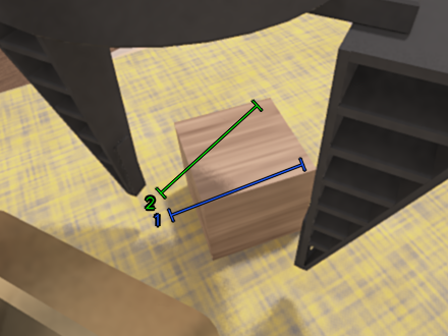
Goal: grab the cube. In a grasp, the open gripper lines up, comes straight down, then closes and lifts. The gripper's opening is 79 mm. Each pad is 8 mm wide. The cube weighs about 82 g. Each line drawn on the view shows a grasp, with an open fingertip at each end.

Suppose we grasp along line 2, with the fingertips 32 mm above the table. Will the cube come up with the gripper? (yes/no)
no
